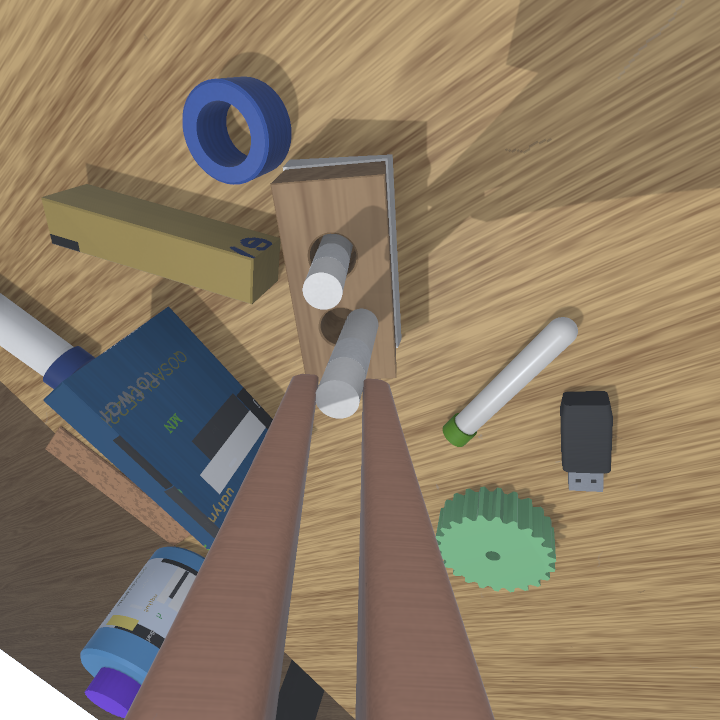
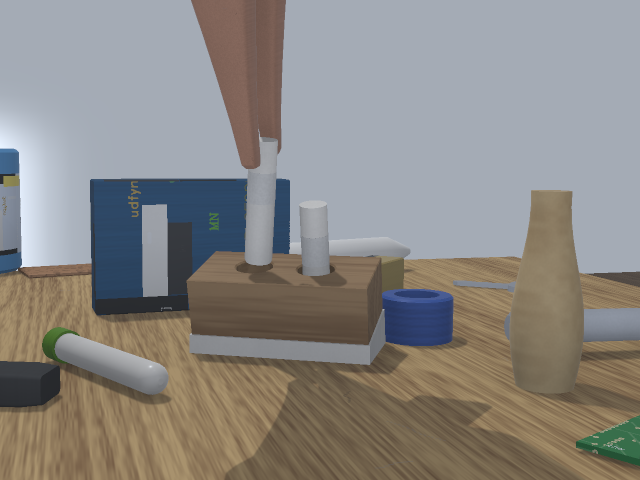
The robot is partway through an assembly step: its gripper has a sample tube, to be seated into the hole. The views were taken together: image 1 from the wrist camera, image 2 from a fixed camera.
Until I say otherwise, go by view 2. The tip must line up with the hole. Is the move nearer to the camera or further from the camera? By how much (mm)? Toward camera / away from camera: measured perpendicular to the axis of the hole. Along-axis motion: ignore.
8 mm further

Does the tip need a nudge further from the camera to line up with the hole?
yes

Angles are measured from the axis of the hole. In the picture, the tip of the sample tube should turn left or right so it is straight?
right

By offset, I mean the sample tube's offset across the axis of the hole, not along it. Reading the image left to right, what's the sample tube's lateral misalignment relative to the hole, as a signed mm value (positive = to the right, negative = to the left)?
+1 mm

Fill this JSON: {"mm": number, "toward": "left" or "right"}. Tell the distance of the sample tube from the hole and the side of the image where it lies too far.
{"mm": 1, "toward": "right"}

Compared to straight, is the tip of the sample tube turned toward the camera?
Yes

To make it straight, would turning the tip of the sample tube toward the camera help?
No
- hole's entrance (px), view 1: [341, 328]
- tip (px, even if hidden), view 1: [362, 322]
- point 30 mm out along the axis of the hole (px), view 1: [331, 384]
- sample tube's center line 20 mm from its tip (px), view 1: [352, 352]
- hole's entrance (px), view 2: [254, 266]
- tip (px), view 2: [258, 261]
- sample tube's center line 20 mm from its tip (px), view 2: [260, 205]
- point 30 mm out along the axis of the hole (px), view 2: [248, 184]
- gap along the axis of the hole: 4 mm
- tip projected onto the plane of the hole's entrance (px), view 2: [259, 273]
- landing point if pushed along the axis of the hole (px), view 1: [363, 315]

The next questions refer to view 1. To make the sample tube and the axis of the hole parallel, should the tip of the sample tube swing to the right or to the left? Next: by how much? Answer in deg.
5.0° left

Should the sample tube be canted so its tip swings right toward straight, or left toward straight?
Left
